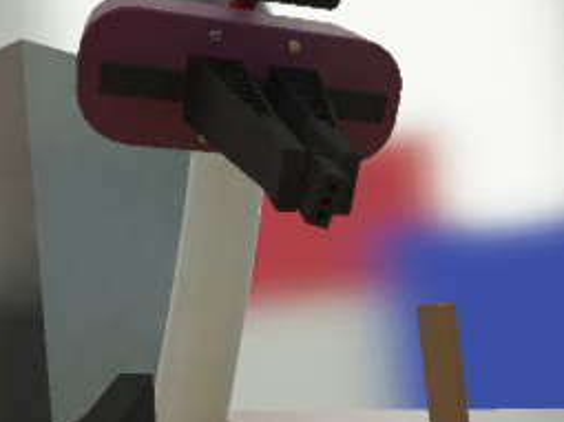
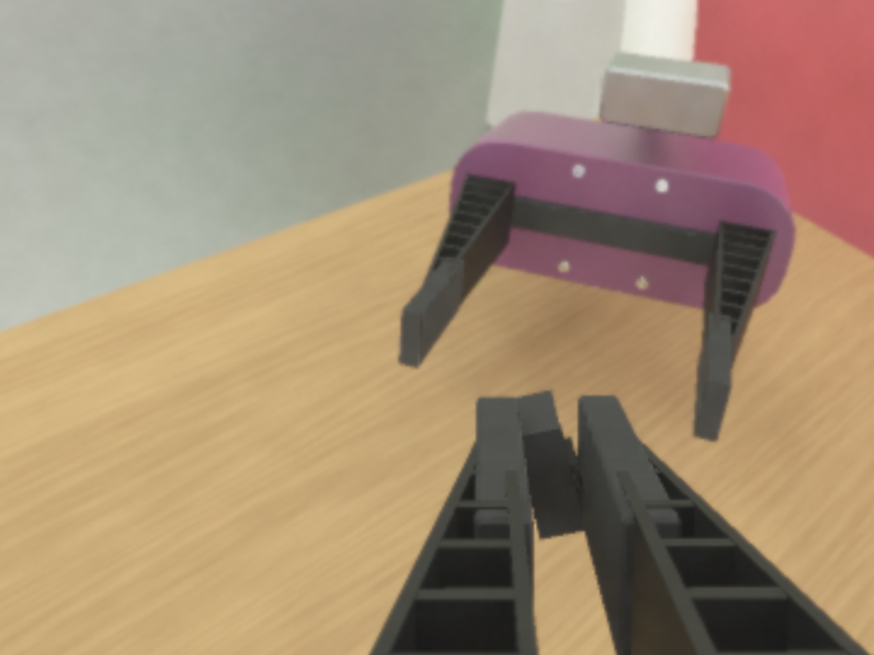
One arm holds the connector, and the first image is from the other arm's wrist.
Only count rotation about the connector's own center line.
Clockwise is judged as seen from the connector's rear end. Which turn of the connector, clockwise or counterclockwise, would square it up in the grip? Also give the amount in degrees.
13 degrees clockwise
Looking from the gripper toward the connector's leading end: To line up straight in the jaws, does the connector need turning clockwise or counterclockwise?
clockwise
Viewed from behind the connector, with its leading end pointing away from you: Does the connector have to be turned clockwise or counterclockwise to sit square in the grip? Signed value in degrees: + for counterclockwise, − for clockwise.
-13
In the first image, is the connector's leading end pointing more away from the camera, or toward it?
toward
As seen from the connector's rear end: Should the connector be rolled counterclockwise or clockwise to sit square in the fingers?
clockwise
